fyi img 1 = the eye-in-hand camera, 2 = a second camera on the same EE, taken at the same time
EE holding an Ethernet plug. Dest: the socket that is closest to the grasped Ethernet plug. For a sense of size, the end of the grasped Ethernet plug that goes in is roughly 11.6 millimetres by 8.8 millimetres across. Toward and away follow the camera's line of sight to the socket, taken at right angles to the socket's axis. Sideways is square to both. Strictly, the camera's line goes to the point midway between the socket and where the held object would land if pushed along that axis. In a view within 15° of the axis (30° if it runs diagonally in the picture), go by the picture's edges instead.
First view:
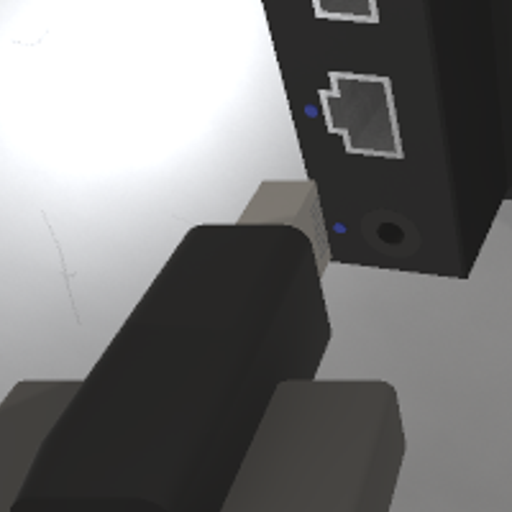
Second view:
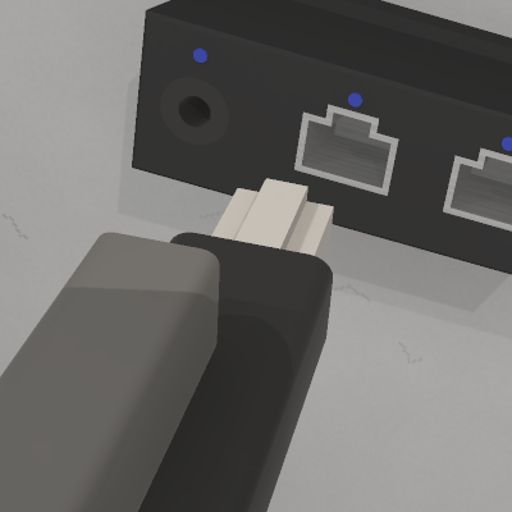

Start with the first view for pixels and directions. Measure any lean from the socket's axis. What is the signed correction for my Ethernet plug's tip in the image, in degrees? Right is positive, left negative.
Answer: 3.5°

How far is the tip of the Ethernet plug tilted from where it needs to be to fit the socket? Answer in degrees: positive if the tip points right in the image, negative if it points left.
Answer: -3.5°

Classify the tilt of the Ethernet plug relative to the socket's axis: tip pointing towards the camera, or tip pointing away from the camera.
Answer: Away

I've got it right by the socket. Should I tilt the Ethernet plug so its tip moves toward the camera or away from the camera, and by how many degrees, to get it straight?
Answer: Tip toward the camera, 11.7°
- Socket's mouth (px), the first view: (367, 116)
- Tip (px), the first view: (298, 218)
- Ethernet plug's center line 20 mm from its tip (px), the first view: (248, 312)
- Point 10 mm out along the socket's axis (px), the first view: (340, 154)
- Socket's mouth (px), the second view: (346, 154)
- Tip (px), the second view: (284, 218)
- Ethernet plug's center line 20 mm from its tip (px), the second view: (238, 319)
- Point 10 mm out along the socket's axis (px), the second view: (323, 177)
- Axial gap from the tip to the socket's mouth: 24.3 mm
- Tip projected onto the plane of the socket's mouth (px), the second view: (345, 155)
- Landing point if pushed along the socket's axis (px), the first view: (368, 116)

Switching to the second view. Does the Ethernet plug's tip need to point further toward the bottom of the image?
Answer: Yes
